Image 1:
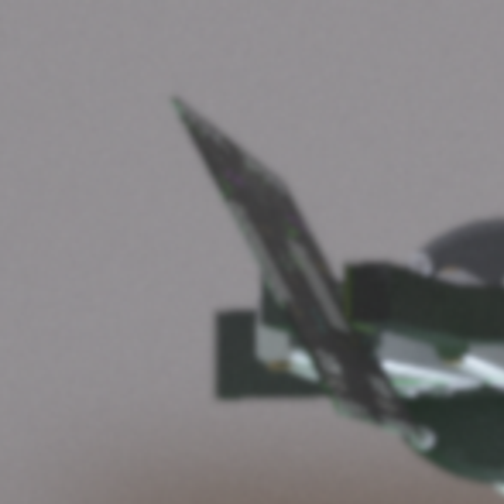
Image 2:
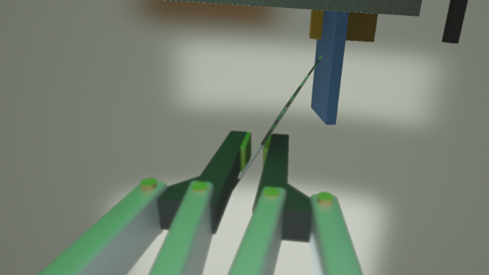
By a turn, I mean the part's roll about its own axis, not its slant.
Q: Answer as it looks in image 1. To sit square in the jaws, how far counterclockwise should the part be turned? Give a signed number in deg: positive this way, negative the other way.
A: -28
